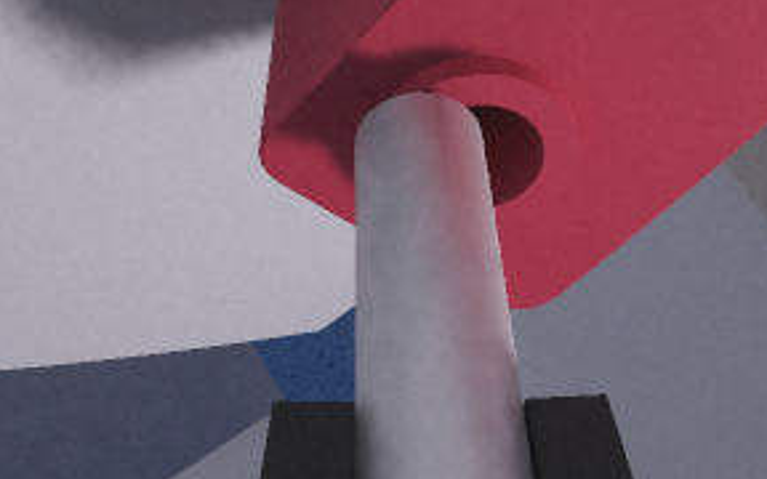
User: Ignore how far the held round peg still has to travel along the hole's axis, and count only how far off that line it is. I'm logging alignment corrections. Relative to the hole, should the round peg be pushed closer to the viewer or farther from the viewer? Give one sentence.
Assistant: It should be pushed farther from the viewer.
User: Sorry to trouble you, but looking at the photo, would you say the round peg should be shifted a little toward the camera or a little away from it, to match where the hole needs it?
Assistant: away
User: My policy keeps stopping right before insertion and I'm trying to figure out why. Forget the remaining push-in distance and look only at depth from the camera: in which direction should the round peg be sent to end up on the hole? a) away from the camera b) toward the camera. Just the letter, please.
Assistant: a
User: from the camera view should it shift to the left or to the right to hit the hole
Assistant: to the right
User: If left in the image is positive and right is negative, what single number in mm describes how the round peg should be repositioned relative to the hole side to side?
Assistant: -6 mm
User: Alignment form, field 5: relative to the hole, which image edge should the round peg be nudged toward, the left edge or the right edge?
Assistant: Right edge
